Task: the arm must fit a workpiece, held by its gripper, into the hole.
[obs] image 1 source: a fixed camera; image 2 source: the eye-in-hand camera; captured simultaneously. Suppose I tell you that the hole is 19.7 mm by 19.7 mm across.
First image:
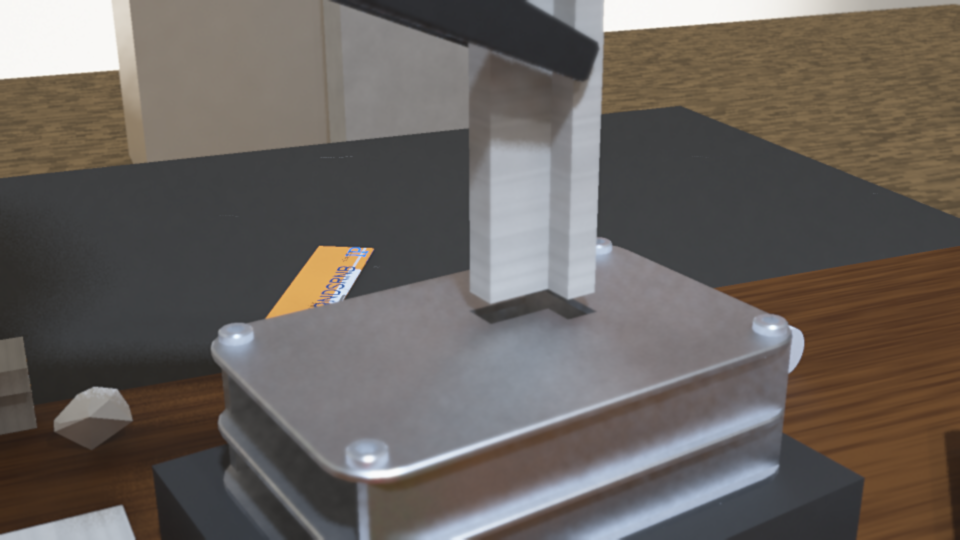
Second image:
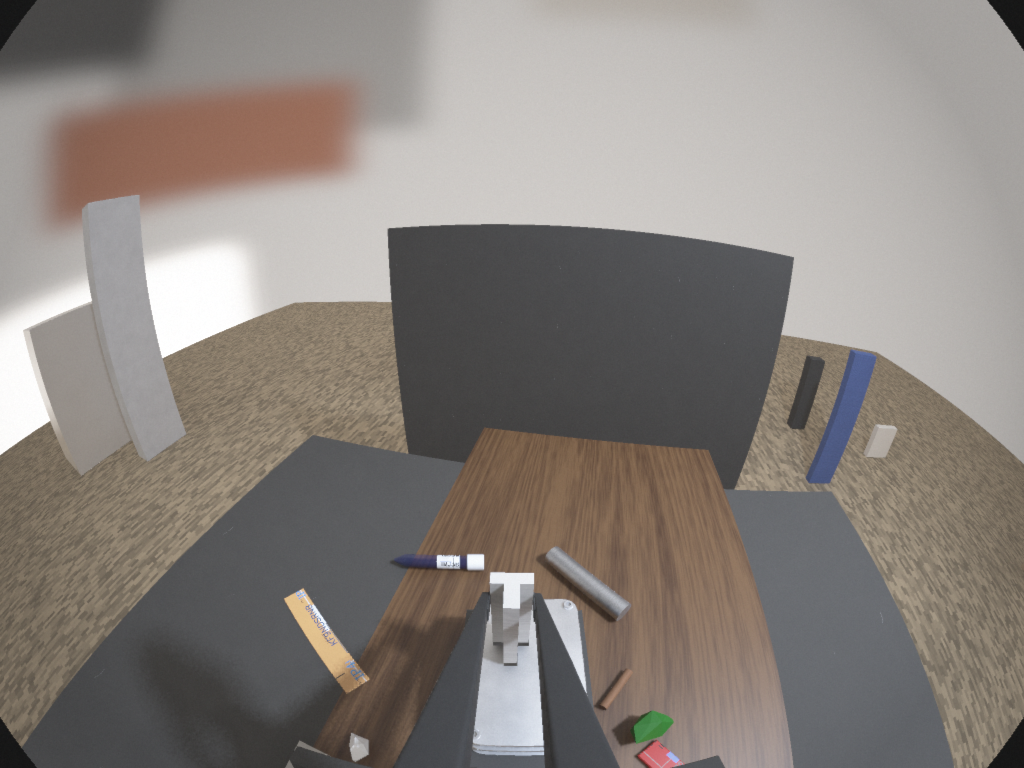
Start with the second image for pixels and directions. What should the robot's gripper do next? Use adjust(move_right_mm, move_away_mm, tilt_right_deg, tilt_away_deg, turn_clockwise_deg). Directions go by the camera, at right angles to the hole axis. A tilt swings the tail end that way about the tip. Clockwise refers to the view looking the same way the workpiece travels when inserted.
adjust(0.2, 0.1, 0, 0, 0)
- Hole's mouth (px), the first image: (523, 305)
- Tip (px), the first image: (522, 286)
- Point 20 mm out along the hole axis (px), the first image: (524, 204)
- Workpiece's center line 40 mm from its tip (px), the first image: (525, 74)
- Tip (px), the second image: (510, 647)
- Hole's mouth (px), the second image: (510, 650)
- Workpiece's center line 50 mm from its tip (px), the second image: (511, 599)
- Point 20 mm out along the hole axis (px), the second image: (511, 634)
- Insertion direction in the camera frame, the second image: [-0.01, 0.91, 0.41]
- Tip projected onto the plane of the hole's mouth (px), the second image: (510, 650)
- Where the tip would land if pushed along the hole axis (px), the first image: (522, 305)
